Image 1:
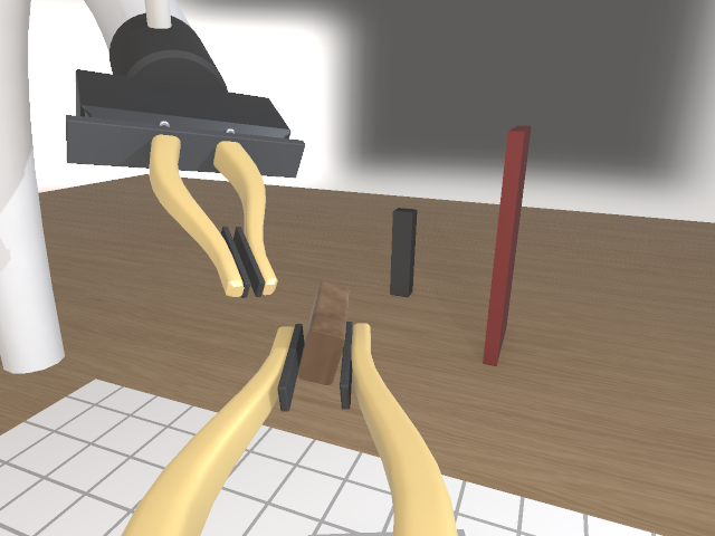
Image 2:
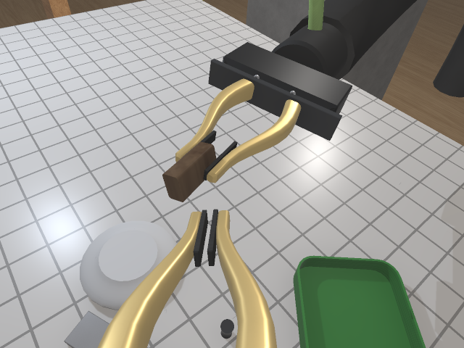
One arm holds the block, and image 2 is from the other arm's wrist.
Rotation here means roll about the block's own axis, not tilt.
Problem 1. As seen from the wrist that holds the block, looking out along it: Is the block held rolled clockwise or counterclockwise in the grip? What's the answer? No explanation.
Clockwise
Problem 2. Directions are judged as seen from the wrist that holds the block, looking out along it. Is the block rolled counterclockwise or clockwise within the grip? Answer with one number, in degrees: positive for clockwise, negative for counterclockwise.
+18.5
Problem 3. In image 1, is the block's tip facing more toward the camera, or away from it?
Away
